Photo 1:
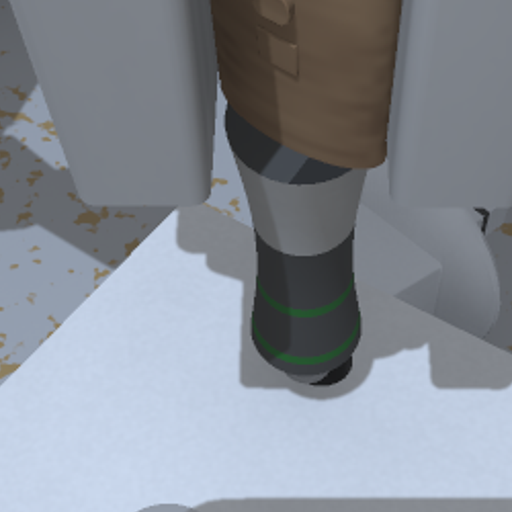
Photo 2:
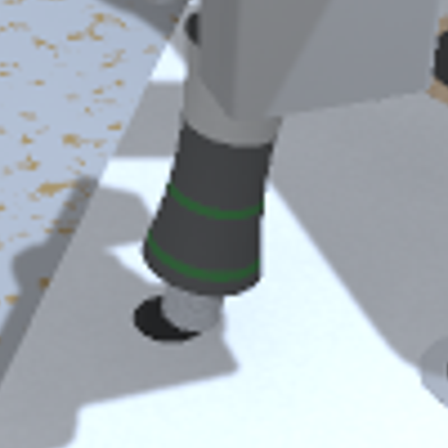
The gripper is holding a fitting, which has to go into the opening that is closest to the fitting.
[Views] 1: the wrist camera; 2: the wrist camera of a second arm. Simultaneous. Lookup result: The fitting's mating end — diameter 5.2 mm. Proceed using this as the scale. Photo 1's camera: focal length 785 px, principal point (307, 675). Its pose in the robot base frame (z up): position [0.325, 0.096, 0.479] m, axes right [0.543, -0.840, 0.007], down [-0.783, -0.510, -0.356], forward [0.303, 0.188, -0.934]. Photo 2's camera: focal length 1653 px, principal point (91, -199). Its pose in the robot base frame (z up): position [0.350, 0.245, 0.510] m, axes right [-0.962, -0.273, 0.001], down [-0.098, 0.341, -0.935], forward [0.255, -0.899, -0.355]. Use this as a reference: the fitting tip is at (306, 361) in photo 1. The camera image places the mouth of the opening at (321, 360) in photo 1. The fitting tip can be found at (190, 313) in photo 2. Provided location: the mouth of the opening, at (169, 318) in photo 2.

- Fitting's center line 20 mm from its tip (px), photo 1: (303, 205)
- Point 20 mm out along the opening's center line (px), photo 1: (327, 178)
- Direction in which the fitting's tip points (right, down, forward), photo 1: [0.01, 0.21, 0.98]
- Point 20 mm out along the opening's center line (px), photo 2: (174, 123)
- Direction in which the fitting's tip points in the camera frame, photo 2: [-0.15, 0.93, 0.32]
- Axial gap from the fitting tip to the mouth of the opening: 1.4 mm
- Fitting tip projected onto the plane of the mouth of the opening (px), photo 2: (190, 326)
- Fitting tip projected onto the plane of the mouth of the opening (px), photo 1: (306, 371)

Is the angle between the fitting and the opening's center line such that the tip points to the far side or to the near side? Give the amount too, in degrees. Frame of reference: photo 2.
2° to the near side

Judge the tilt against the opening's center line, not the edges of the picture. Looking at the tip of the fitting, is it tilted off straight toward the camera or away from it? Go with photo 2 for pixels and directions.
Toward

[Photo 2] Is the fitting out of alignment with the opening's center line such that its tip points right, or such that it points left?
Left

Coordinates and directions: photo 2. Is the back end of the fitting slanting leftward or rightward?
It slants rightward.

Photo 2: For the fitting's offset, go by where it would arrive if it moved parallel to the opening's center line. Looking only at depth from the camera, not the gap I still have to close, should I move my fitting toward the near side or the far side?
Toward the far side.

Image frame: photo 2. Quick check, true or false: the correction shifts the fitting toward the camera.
False

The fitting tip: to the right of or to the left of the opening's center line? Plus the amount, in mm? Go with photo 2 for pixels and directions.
1.8 mm right

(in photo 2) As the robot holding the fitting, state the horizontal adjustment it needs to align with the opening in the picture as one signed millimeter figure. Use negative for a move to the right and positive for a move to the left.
+1.8 mm
